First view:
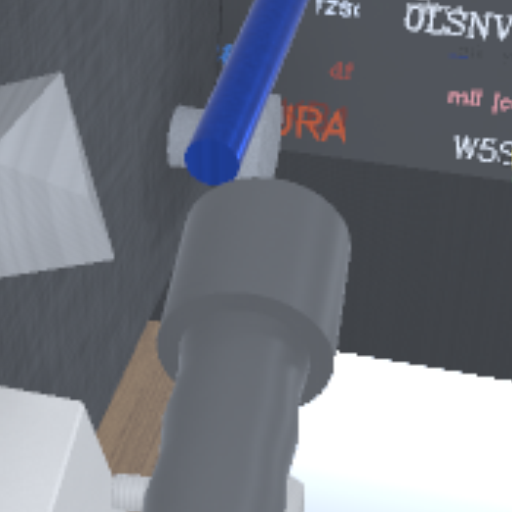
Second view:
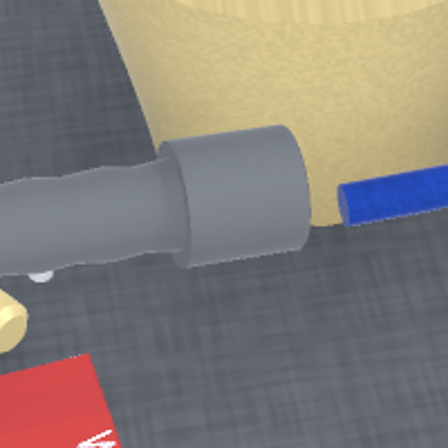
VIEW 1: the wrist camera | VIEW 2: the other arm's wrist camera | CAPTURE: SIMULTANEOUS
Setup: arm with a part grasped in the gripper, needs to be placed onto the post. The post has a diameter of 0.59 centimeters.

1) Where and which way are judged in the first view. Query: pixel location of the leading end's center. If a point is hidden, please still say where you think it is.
(267, 239)
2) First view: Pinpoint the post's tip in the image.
(211, 162)
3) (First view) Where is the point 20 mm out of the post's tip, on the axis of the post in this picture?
(157, 288)
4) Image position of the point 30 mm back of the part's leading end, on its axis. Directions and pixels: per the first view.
(221, 475)
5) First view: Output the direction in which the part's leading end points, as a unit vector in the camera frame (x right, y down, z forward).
[0.20, -0.73, 0.65]
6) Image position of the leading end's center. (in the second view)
(290, 186)
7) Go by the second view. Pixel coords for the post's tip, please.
(343, 205)
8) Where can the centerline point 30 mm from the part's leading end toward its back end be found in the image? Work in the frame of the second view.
(65, 220)
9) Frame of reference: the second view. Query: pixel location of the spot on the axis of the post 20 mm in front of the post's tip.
(198, 233)
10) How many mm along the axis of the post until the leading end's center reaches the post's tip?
7.9 mm
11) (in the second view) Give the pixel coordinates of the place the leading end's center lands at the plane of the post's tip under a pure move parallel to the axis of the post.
(348, 175)
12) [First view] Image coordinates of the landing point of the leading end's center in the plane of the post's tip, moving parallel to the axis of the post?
(284, 191)
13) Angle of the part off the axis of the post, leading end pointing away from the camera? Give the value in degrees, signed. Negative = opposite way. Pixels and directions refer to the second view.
6
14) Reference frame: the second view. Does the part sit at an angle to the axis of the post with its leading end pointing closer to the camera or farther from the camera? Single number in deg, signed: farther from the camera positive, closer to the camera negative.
6
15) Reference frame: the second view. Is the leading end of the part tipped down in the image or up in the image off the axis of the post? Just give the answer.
Down
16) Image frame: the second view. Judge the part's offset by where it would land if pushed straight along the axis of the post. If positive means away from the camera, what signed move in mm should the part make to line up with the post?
+7.2 mm
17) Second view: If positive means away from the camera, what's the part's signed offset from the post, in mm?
-7.2 mm
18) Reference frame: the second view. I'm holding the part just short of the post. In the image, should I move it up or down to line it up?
down
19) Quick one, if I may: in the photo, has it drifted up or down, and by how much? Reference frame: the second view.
Up, 3.8 mm
